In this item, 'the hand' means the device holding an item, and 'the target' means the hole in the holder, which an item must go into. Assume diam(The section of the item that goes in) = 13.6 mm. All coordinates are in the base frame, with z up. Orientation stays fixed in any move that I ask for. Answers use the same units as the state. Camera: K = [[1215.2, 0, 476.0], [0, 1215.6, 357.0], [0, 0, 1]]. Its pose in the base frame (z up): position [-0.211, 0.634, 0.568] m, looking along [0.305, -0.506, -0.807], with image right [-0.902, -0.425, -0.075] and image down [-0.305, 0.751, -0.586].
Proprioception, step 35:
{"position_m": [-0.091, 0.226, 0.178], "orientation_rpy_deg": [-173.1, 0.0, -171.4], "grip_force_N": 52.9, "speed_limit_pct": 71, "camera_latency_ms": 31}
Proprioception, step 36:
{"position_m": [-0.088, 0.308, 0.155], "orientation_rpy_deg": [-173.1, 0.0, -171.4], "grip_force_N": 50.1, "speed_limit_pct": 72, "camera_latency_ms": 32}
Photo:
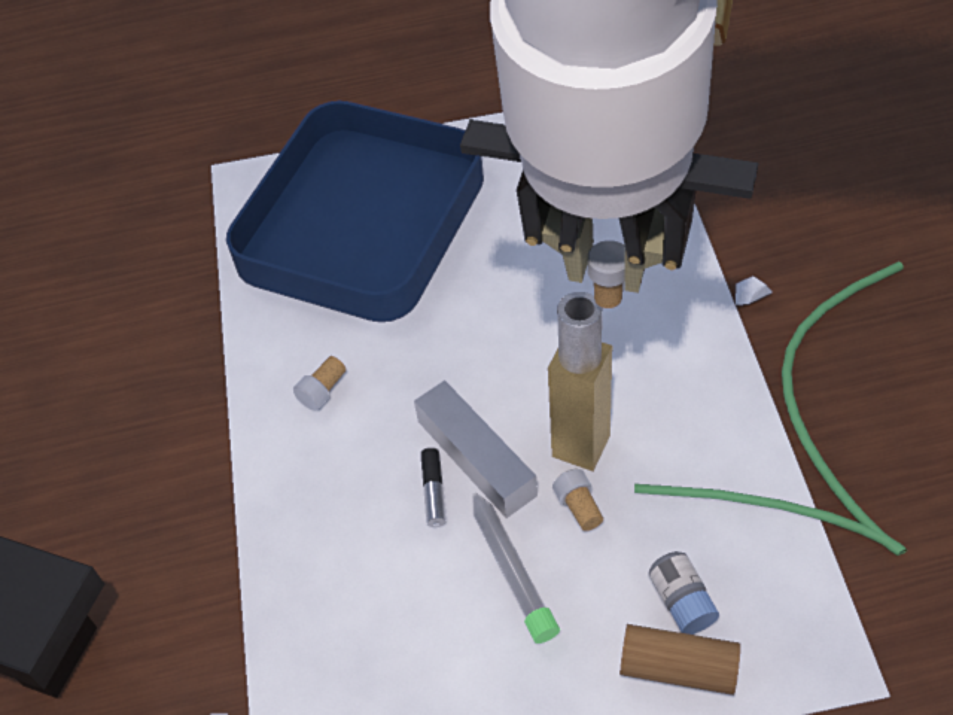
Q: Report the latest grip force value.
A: 50.1 N
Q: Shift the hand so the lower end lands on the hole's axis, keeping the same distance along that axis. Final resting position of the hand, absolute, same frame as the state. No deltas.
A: [-0.075, 0.310, 0.155]
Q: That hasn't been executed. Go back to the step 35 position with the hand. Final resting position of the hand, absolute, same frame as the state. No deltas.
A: [-0.091, 0.226, 0.178]
